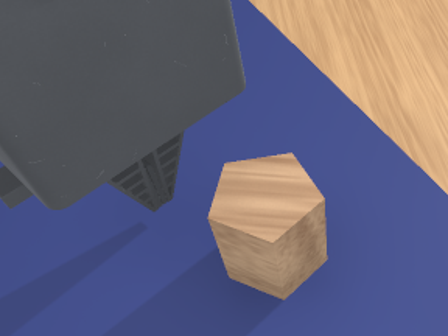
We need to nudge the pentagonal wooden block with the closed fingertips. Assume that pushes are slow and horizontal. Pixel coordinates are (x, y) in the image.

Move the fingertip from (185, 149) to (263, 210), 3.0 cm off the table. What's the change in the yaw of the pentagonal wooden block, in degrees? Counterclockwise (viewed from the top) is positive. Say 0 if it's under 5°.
0

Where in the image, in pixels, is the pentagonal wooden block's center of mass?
(271, 227)

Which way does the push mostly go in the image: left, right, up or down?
right
